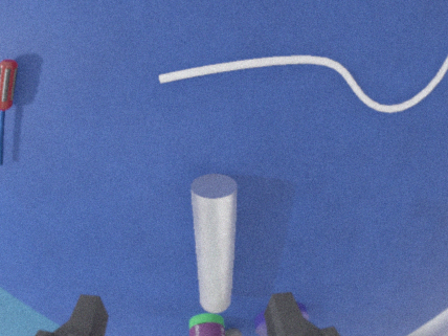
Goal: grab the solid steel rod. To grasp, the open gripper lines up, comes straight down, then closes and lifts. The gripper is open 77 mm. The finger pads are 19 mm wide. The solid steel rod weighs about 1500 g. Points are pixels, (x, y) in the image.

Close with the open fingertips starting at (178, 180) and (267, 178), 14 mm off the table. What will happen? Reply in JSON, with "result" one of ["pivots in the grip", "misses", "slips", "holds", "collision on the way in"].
{"result": "pivots in the grip"}
